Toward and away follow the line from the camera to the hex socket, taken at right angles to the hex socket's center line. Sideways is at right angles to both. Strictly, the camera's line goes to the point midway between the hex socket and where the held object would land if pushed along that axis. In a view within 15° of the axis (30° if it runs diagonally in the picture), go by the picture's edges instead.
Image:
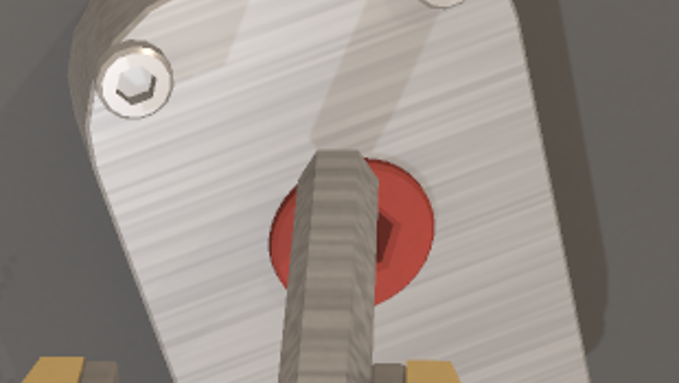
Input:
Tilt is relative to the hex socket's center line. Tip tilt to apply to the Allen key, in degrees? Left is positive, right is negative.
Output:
+18°

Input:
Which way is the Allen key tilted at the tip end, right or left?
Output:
Right

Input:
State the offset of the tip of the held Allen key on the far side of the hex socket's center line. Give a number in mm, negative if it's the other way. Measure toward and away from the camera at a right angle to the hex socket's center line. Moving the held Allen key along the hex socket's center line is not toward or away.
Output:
-8.0

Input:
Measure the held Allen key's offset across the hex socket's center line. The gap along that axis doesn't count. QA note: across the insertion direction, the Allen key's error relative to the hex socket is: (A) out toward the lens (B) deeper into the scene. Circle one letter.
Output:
A

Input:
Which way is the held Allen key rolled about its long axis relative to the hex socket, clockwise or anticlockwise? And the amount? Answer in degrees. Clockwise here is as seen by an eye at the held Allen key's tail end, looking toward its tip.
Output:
Clockwise, 13°

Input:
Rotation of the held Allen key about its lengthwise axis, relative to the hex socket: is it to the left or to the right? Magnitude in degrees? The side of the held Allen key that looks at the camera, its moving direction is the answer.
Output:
Right, 13°
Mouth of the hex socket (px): [355, 241]
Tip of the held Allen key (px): [338, 177]
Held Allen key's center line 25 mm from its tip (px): [325, 367]
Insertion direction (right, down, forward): [-0.24, -0.54, 0.81]
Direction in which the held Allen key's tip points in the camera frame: [0.06, -0.63, 0.78]
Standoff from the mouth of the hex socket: 2.7 mm
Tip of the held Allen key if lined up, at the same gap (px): [363, 257]
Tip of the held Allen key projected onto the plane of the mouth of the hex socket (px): [329, 162]
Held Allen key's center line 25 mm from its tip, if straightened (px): [432, 336]
